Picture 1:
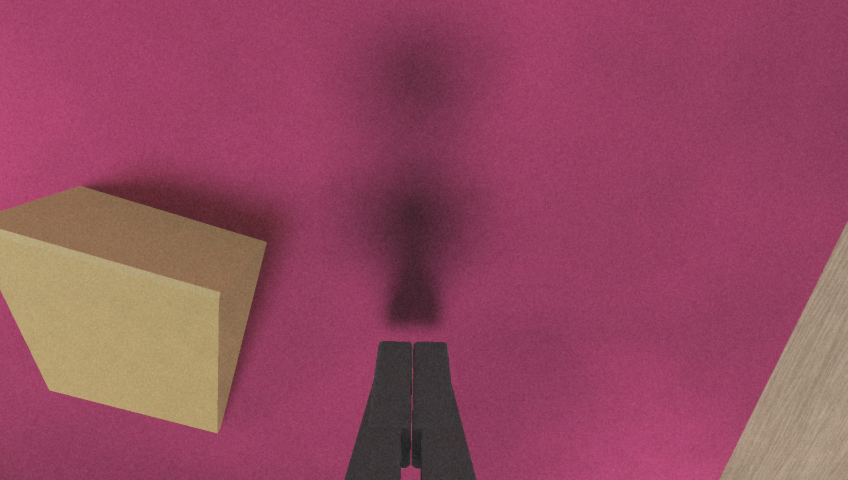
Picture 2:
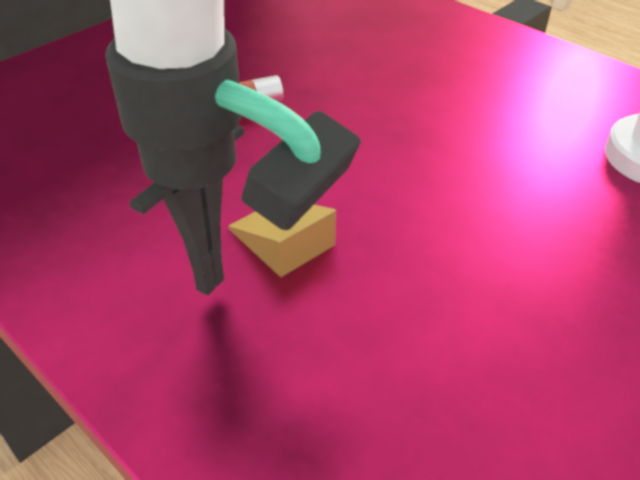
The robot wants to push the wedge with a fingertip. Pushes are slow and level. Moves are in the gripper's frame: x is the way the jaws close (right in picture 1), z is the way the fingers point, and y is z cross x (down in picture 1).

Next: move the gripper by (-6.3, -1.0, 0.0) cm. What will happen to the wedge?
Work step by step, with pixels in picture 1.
The push goes from (412, 358) to (188, 322).
In picture 1, it goes mostly left.
The center of mass is at (139, 307). Projected to the push's height, it's at (136, 310).
The push's line passes through the center of mass.
Pushing left, through the center of mass, slides it with almost no turn.
Answer: It slides along with almost no turn.

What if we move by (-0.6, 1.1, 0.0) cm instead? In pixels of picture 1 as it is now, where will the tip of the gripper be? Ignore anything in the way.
(390, 390)
